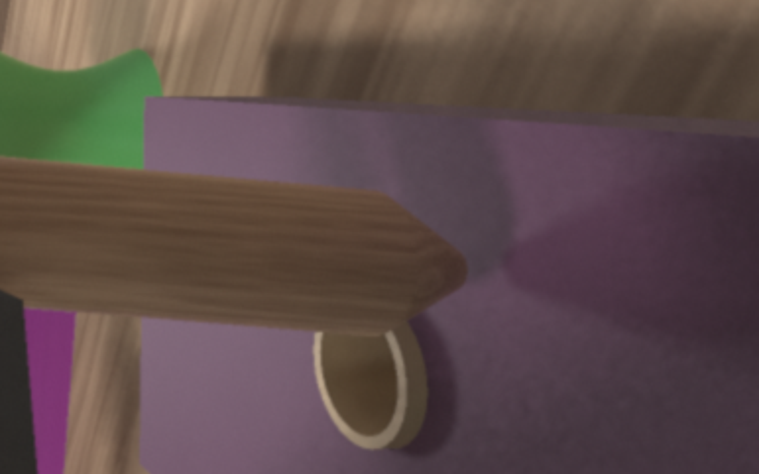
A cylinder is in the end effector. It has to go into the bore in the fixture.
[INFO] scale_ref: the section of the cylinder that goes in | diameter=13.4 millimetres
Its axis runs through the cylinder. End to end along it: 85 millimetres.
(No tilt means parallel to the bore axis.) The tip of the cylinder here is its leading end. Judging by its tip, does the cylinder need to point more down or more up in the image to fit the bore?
up
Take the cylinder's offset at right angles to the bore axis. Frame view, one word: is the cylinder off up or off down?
up
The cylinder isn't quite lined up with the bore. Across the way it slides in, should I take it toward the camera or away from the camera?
away
